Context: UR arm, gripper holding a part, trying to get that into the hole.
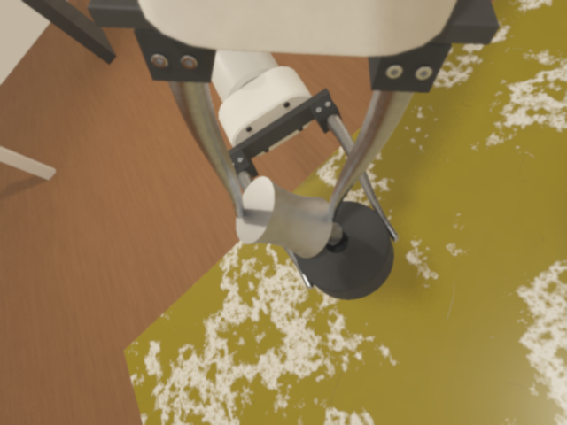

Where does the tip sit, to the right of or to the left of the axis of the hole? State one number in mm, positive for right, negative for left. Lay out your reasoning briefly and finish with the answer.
Tip at (334, 234), hole at (336, 241)
Gap along the axis ≈ 4.5 mm
Pushed straight in, it lands at (336, 237)
Its miss has a component of 0.4 px right
Scale that way ≈ 1.55 px/mm
Offset = 0.4 / 1.55 = 0.3 mm
Final answer: 0.3

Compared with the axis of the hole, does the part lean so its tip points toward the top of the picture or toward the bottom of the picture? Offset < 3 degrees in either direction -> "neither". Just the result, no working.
neither

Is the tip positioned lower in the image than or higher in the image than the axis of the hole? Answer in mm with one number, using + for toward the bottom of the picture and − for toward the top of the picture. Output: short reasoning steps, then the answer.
Tip at (334, 234), hole at (336, 241)
Gap along the axis ≈ 4.5 mm
Pushed straight in, it lands at (336, 237)
Its miss has a component of 4.4 px toward the top of the picture
Scale that way ≈ 1.47 px/mm
Offset = 4.4 / 1.47 = 3.0 mm
Final answer: -3.0

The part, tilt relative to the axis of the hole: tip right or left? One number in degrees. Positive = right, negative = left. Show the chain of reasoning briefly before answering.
Tip at (334, 234)
50 mm back along its center line: (269, 214)
If it were straight, that would be at (310, 199)
The difference has a component of 46.0 px left
At about 1.79 px/mm, that's 46.0 / 1.79 = 25.7 mm
Its tail end leans asin(25.7 / 50) = 31° that way, so its tip points right
Final answer: 31
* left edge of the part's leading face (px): (327, 237)
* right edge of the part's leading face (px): (342, 231)
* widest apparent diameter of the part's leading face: 21 px
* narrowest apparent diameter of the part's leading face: 14 px
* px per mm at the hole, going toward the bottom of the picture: 1.5
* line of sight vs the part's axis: 48 degrees
